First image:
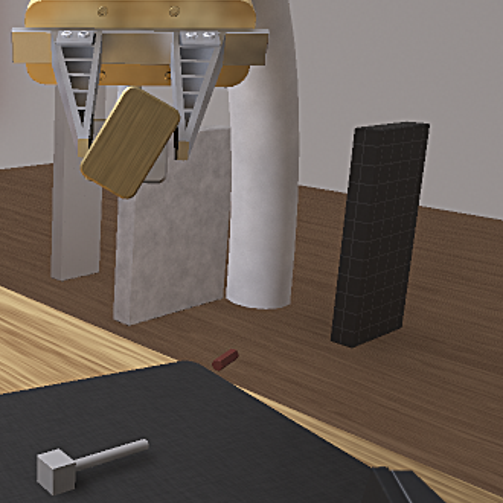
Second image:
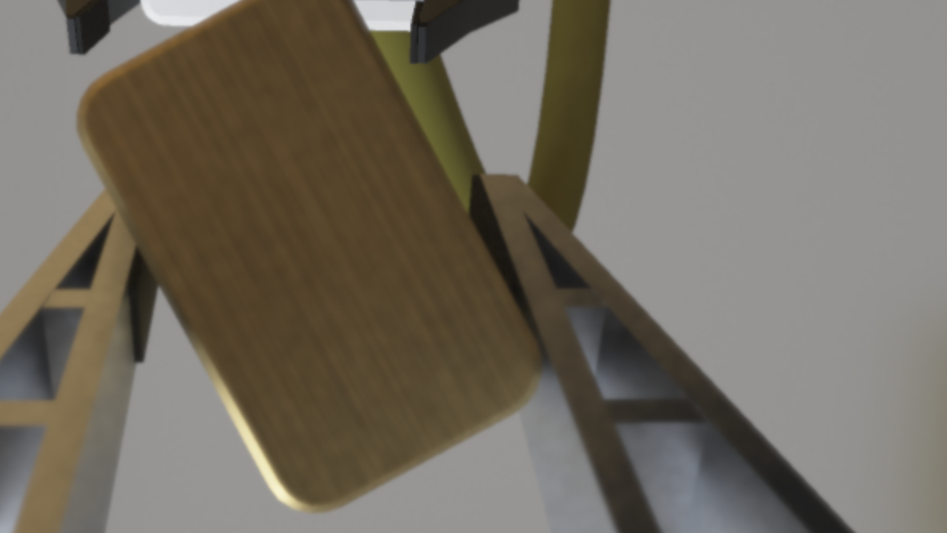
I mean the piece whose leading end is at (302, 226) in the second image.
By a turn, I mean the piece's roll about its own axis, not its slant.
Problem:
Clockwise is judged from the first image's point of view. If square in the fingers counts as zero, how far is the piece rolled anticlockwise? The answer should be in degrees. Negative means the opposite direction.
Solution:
-29
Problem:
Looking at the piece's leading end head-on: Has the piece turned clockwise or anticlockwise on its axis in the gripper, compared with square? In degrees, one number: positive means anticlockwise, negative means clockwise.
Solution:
-29
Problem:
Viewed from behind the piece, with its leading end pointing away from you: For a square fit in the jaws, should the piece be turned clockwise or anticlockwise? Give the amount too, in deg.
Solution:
29° clockwise
